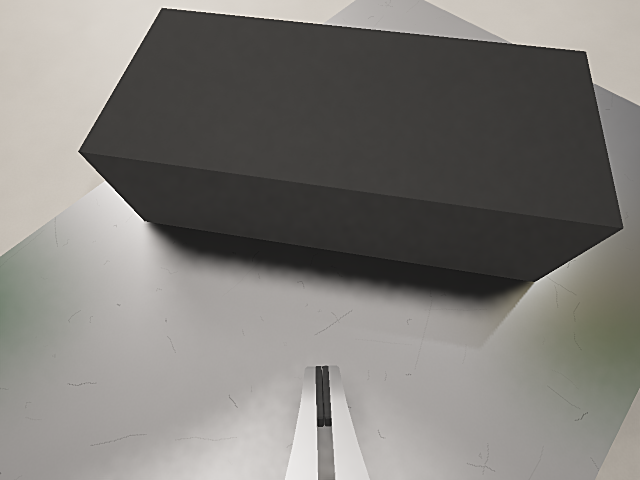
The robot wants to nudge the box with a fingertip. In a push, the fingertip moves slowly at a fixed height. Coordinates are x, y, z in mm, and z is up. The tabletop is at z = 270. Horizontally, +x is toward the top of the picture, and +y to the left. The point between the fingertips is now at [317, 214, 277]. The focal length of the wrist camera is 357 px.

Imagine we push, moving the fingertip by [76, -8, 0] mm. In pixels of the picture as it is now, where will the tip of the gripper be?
[339, 196]

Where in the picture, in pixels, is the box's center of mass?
[346, 143]

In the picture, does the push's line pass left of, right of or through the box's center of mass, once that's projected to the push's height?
Through it

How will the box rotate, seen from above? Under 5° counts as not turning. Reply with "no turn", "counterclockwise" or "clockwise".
no turn
